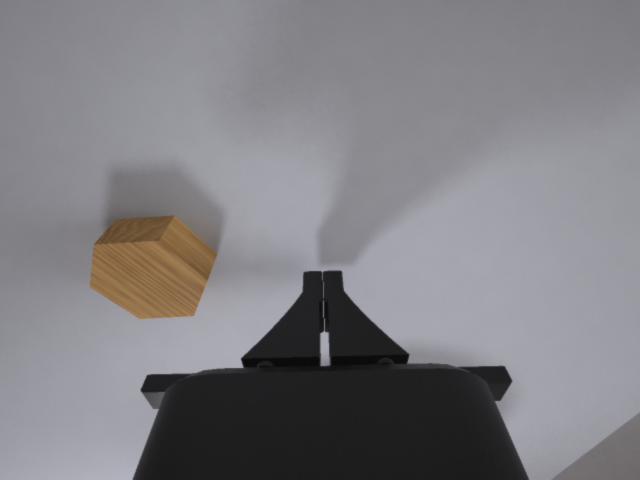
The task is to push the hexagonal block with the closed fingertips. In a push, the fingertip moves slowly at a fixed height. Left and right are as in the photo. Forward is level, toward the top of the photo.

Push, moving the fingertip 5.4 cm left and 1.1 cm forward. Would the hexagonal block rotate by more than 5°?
Yes

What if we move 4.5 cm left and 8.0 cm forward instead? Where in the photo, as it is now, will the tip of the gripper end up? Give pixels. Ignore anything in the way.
(164, 86)
